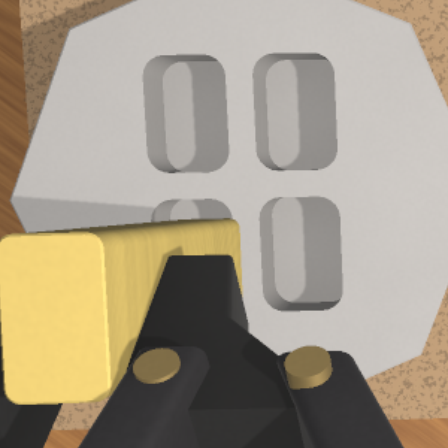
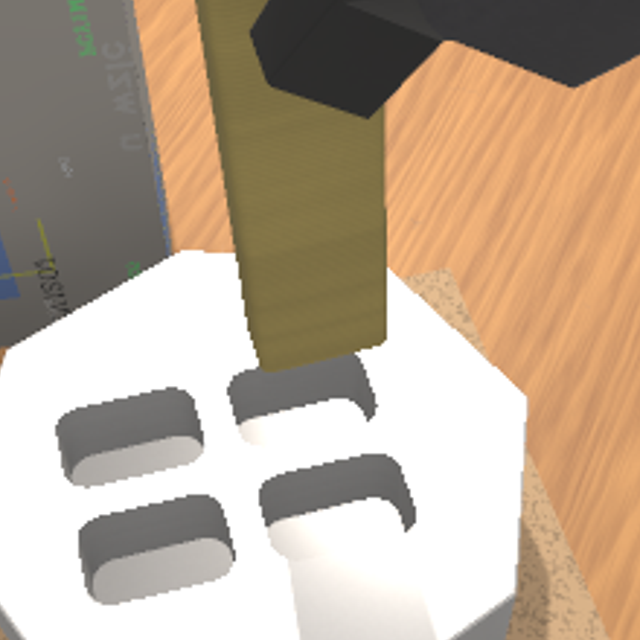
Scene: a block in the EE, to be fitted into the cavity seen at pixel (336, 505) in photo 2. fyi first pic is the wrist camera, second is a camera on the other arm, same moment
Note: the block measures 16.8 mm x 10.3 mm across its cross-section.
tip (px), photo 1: (209, 270)
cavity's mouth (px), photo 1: (193, 256)
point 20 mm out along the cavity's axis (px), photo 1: (163, 267)
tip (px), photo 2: (316, 331)
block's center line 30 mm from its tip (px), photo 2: (300, 144)
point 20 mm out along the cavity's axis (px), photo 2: (335, 422)
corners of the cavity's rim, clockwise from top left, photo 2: (251, 479), (393, 446), (424, 531), (276, 566)
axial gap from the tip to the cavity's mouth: 27.2 mm
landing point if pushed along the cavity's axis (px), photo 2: (320, 452)
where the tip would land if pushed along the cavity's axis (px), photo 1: (244, 256)
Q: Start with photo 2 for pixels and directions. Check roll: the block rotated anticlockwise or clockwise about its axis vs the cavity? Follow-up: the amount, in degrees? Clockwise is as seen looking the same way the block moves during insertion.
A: 0°
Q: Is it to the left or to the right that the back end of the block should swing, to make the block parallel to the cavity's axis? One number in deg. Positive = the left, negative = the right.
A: -2
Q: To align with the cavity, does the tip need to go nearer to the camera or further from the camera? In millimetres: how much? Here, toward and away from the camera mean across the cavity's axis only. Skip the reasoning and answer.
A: nearer, 9.2 mm
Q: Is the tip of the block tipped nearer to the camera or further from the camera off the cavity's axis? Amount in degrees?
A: nearer, 1°
